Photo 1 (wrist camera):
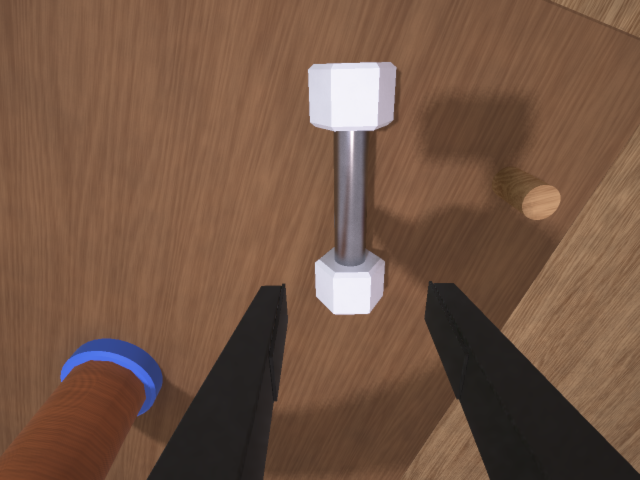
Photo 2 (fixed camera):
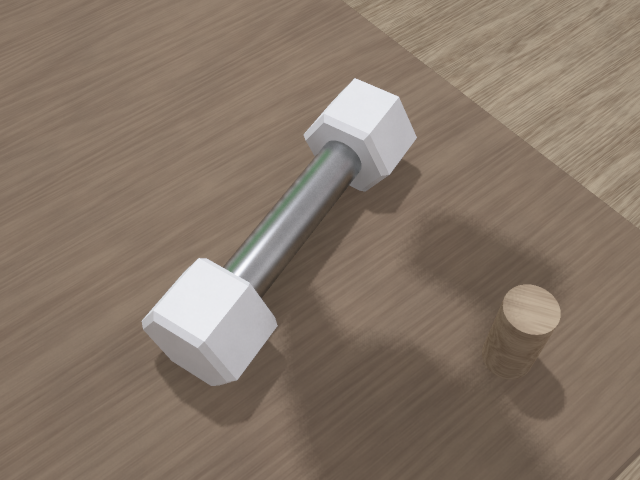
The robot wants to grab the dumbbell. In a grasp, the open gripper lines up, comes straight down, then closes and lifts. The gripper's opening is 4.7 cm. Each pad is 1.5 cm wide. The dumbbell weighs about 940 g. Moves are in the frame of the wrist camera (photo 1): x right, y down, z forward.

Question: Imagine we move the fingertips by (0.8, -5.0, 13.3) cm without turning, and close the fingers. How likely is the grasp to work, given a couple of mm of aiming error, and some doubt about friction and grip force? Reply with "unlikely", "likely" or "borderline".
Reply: borderline

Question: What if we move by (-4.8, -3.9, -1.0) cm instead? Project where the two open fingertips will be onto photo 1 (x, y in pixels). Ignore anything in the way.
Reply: (130, 183) and (281, 180)

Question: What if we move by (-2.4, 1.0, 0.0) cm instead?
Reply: (214, 330) and (353, 328)

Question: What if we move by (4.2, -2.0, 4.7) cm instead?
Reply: (386, 241) and (488, 239)

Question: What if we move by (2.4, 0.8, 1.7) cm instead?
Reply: (352, 314) and (475, 312)
